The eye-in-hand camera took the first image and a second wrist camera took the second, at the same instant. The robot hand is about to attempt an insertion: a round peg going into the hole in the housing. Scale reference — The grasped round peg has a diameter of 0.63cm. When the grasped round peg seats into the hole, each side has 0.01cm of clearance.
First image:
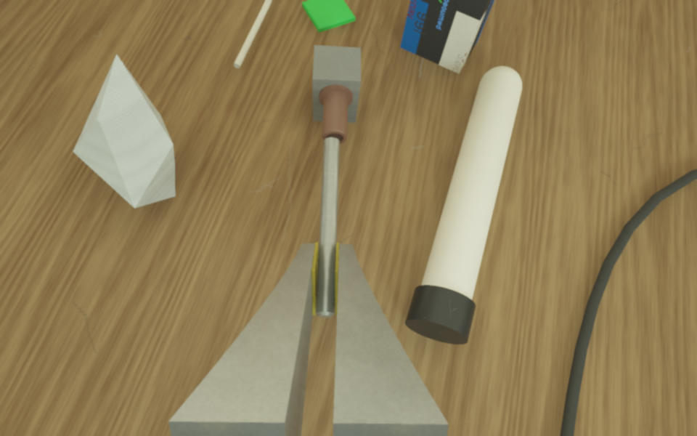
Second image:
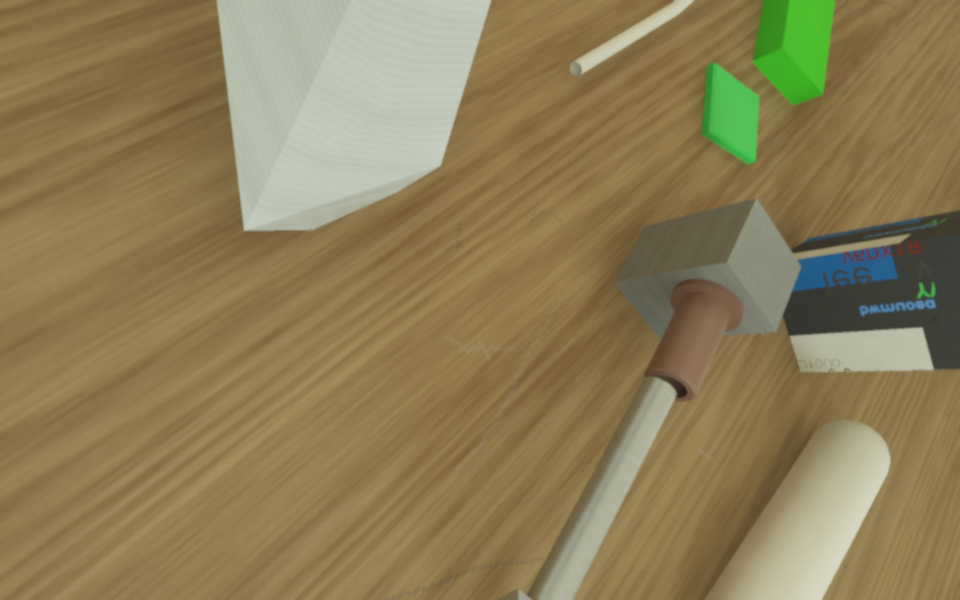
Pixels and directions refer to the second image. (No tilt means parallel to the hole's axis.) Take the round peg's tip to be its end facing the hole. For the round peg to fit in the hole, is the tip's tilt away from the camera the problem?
No

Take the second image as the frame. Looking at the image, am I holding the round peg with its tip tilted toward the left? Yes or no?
No

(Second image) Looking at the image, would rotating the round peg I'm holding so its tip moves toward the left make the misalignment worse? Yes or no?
No
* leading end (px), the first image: (331, 139)
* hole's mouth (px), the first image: (334, 138)
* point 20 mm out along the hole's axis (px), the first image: (333, 184)
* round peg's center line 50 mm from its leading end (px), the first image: (327, 266)
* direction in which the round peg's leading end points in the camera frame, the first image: [0.02, -0.93, 0.38]
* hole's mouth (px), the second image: (669, 386)
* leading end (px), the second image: (661, 383)
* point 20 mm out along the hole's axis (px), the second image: (624, 484)
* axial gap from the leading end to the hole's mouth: 0 mm
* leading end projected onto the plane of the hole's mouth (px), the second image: (662, 382)
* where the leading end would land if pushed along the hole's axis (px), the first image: (331, 139)
